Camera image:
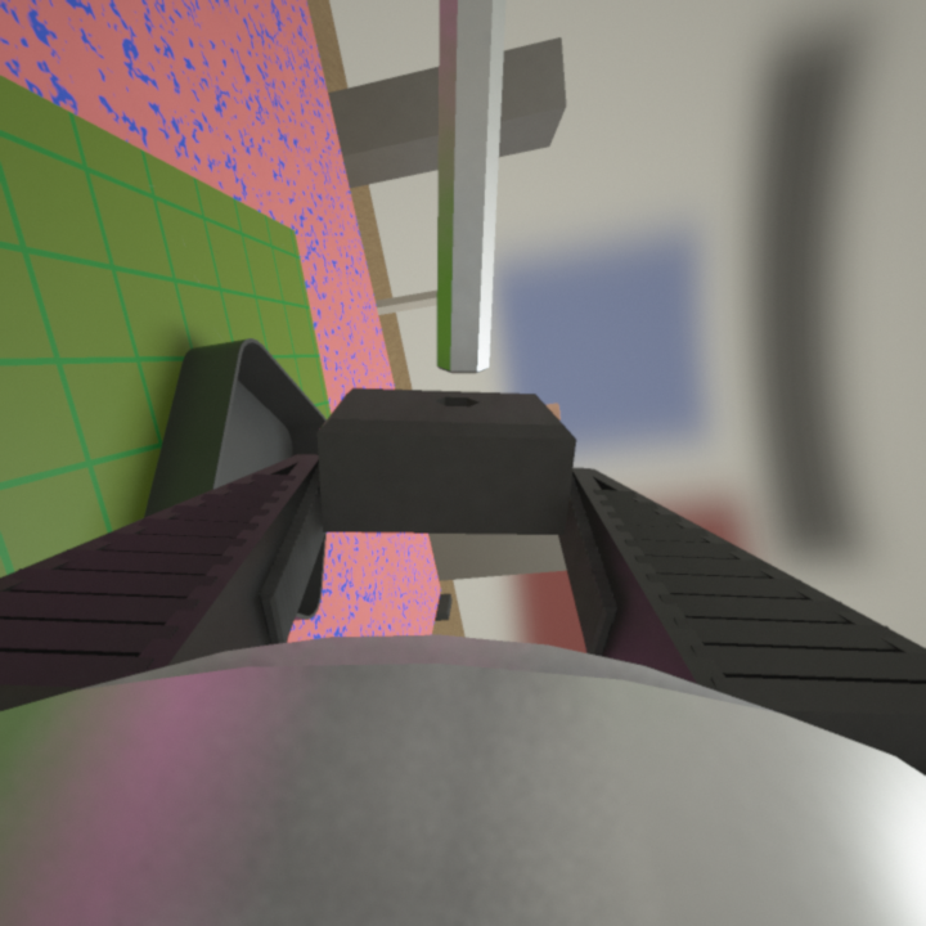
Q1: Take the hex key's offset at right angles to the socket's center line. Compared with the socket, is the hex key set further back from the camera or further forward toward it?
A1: Further forward
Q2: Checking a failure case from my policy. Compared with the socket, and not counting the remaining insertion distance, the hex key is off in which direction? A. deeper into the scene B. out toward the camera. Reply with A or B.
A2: B
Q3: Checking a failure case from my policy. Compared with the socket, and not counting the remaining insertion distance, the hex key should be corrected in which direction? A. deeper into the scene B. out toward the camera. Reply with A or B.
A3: A
